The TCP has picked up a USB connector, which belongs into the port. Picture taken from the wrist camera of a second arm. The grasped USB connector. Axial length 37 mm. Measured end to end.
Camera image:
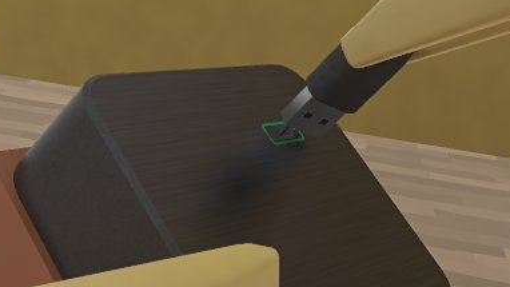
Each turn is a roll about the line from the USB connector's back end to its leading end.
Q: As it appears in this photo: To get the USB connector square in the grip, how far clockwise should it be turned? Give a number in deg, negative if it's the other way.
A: -28
